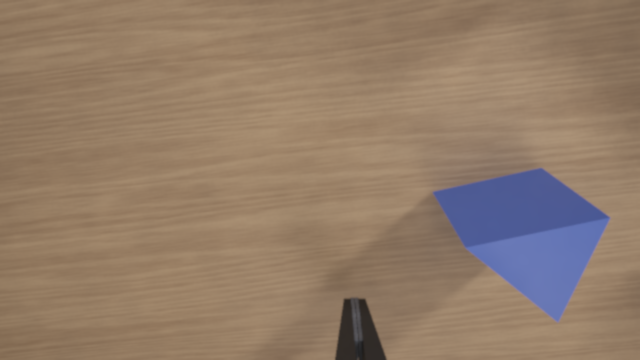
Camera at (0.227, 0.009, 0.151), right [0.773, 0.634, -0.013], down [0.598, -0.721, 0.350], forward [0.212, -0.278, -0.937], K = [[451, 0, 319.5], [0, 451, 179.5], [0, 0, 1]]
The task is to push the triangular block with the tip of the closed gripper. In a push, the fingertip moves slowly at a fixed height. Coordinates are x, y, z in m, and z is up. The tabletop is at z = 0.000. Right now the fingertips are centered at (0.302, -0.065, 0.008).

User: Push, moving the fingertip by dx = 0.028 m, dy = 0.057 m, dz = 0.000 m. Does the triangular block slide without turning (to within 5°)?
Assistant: No.
